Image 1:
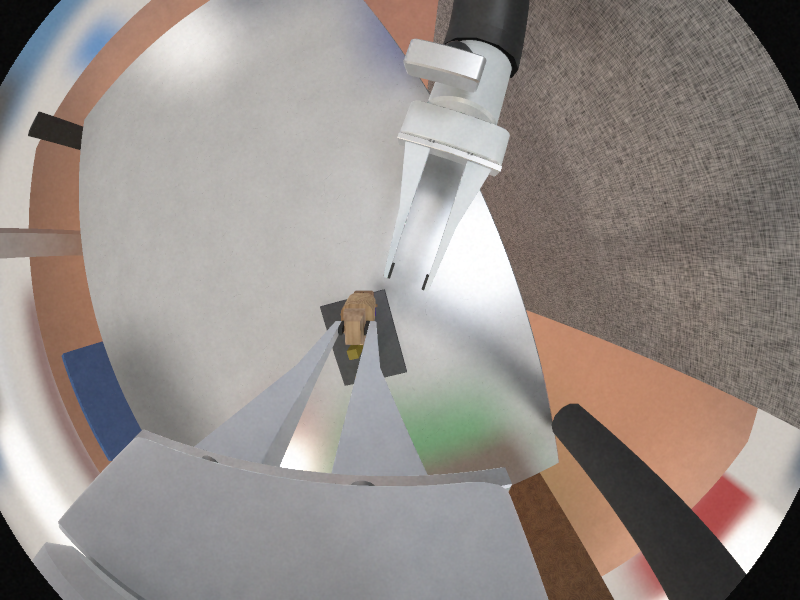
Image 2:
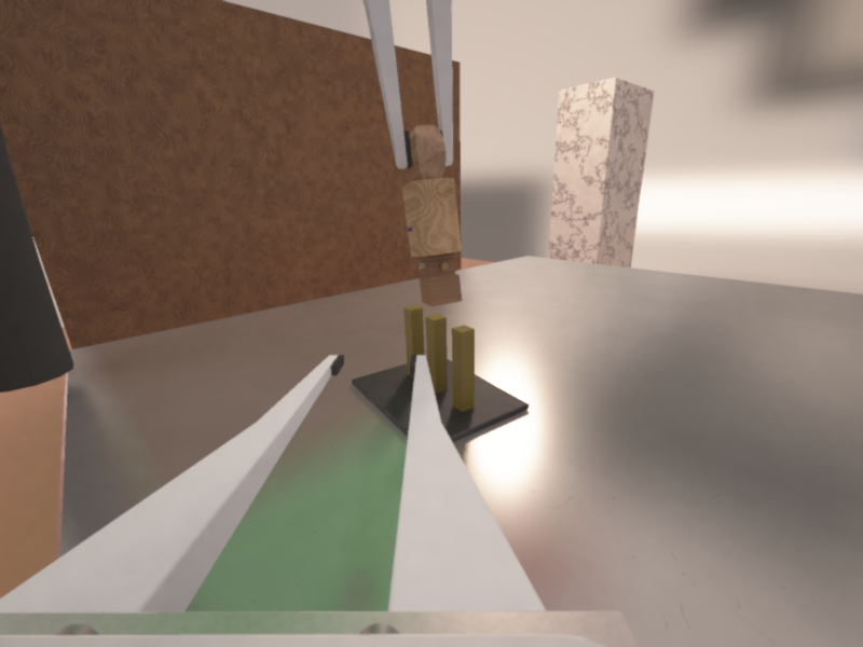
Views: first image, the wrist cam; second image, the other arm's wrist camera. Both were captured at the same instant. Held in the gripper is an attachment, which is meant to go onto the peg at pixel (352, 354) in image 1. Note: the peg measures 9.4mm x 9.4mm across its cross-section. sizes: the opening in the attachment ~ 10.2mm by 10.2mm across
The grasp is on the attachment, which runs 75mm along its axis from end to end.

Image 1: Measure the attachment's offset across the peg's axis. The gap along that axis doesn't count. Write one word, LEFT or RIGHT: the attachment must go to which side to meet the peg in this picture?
LEFT
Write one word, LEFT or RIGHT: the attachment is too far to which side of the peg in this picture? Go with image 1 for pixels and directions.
RIGHT
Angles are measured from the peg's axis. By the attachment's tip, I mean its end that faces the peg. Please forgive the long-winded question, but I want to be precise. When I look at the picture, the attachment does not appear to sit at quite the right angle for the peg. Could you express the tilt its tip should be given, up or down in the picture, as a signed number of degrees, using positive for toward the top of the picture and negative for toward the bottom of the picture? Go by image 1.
-8°
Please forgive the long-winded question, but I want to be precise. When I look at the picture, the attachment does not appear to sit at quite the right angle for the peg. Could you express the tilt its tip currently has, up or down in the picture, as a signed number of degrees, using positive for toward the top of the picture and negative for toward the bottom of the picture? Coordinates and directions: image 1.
+8°
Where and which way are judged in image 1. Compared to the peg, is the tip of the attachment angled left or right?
Left.
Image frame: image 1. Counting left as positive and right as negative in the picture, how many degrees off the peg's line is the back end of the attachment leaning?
-3°
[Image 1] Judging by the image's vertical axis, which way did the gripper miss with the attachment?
Up
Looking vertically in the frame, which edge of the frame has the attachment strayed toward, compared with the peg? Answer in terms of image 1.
The top edge
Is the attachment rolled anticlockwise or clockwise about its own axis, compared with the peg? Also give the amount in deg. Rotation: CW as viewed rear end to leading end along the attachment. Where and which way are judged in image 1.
clockwise, 15 degrees
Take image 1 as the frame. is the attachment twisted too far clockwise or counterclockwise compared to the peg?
clockwise
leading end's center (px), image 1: (364, 299)
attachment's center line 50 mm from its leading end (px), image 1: (357, 318)
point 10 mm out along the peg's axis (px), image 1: (350, 358)
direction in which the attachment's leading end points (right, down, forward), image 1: [-0.02, -0.25, 0.97]
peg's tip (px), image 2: (435, 317)
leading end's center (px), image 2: (441, 302)
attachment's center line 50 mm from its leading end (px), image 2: (428, 190)
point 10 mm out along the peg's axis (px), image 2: (435, 301)
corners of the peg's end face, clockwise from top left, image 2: (425, 316), (437, 314), (446, 317), (433, 320)
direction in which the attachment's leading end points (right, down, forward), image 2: [0.12, 0.97, 0.21]
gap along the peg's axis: 25.6 mm
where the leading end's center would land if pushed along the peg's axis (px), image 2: (442, 352)
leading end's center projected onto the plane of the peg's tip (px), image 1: (368, 296)
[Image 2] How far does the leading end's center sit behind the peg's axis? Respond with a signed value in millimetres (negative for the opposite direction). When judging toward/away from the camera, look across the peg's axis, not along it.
-57.7
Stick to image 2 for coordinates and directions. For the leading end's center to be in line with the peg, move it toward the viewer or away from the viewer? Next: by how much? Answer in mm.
away, 57.7 mm
